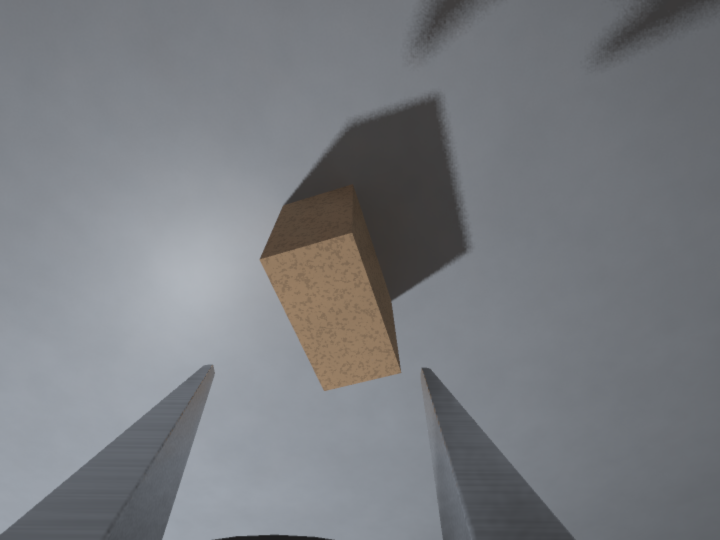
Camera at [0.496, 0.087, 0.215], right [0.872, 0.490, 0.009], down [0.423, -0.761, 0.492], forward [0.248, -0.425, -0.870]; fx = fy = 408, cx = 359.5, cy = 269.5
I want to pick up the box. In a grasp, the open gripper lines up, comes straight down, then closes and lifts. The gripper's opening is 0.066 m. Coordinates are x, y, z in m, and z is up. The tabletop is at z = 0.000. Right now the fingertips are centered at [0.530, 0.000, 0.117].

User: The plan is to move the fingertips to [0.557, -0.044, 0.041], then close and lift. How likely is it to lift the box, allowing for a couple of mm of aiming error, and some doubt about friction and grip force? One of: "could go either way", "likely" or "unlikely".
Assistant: could go either way

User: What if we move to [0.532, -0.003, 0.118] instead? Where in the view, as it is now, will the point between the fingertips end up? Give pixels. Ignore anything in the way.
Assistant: [318, 381]

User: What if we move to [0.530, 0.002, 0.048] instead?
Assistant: [332, 262]
